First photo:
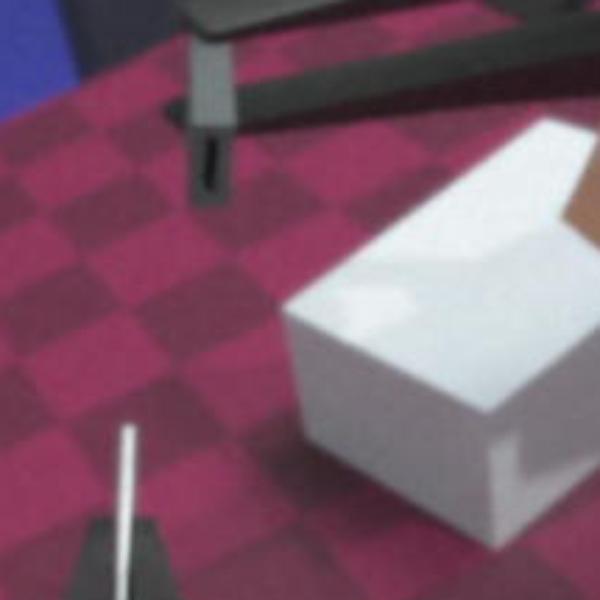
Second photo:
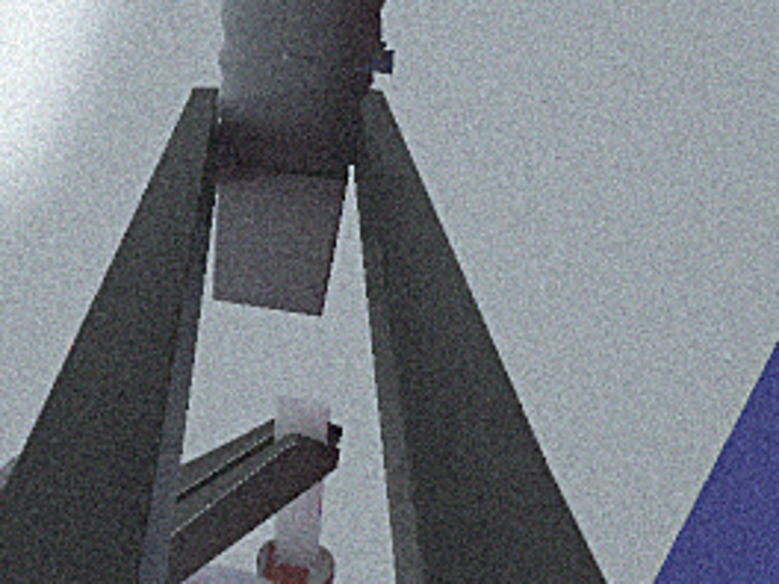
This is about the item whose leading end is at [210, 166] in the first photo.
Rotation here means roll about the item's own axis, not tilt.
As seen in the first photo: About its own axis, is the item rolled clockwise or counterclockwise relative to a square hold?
Counterclockwise
